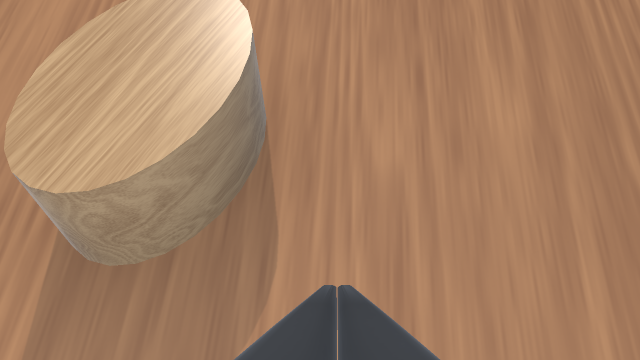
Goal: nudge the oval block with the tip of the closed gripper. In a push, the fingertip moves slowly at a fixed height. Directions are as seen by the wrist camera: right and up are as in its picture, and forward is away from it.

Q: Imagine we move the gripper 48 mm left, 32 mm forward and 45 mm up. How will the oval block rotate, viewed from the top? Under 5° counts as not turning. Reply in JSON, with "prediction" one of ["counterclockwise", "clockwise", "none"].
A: {"prediction": "none"}

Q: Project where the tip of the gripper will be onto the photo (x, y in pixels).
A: (161, 114)

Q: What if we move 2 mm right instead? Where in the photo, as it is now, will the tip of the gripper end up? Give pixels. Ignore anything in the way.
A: (344, 297)

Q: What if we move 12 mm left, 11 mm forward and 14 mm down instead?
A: (285, 346)

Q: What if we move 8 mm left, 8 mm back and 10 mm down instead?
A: (299, 353)
